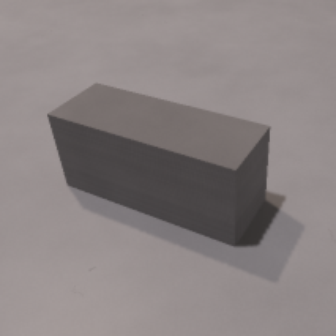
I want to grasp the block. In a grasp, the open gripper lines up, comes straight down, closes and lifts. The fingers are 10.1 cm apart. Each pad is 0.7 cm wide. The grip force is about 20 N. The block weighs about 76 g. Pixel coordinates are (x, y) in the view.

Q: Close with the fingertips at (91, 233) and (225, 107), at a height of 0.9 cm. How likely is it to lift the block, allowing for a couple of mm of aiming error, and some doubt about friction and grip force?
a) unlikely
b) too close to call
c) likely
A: c
